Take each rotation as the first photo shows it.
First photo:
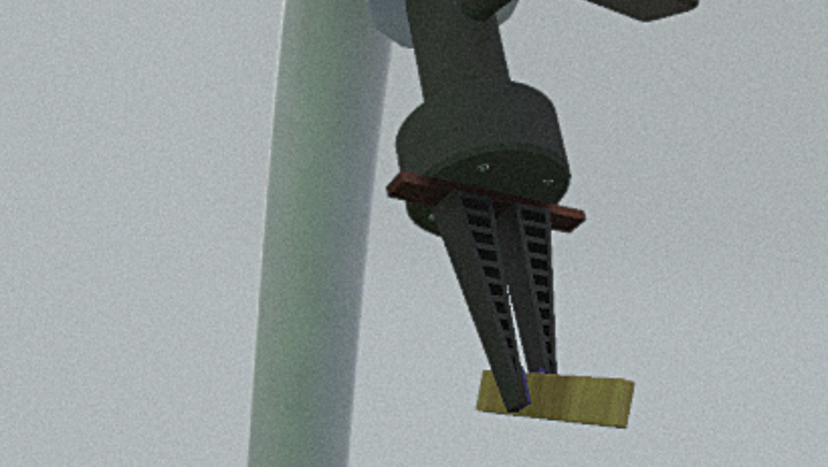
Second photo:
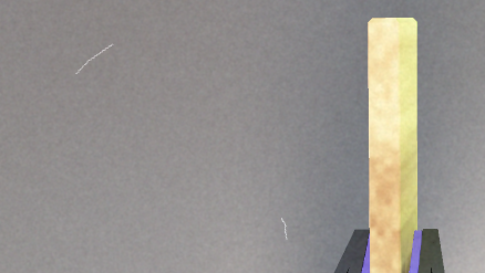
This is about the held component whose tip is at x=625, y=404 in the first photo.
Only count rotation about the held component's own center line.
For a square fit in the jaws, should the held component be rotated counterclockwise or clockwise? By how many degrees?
counterclockwise, 6.5 degrees
